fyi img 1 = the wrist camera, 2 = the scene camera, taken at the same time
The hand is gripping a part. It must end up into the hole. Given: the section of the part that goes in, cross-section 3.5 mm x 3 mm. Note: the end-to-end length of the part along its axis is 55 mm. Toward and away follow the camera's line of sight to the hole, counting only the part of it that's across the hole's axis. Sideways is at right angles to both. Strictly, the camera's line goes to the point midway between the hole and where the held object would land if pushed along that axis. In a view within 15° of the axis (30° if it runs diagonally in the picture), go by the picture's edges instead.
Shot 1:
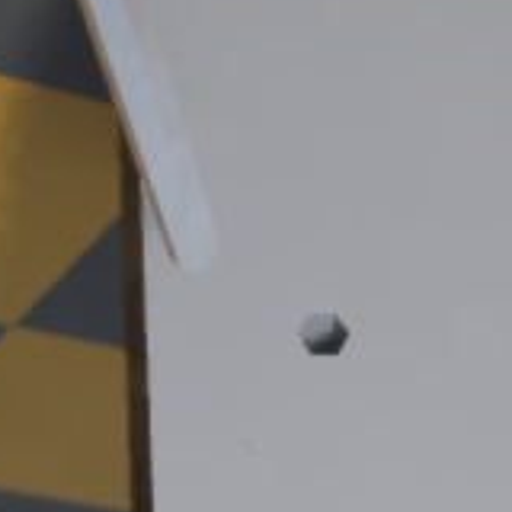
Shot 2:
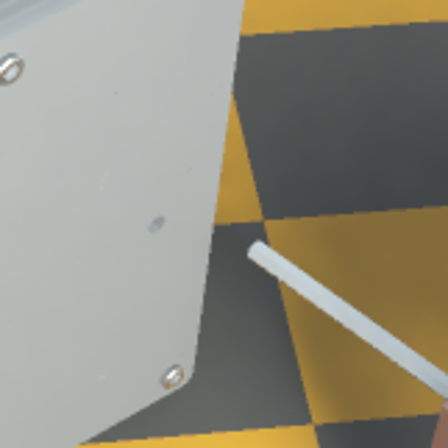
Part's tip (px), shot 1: [194, 252]
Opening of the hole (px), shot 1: [323, 334]
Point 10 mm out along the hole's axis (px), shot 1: [334, 265]
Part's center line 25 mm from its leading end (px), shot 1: [121, 28]
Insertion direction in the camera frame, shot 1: [0.07, 0.44, 0.90]
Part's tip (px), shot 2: [253, 248]
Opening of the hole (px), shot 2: [156, 224]
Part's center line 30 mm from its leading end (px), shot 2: [396, 351]
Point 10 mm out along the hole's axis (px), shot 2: [194, 263]
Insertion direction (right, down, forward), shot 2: [-0.59, -0.71, 0.39]
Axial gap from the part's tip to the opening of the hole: 13.2 mm
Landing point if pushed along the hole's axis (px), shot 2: [202, 198]
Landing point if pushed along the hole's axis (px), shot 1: [192, 344]
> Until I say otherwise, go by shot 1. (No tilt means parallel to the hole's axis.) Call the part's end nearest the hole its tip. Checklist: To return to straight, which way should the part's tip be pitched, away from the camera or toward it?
The tip should be pitched 2° toward the camera.
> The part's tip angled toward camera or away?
away
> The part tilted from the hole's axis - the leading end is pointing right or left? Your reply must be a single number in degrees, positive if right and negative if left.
10
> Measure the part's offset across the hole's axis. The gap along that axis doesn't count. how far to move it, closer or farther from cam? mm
farther, 1.7 mm
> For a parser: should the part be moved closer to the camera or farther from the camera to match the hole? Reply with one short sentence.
It should be moved farther from the camera.
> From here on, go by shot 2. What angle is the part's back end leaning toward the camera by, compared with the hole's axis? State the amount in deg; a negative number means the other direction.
-5
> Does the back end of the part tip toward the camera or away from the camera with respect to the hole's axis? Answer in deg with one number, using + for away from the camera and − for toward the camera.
5
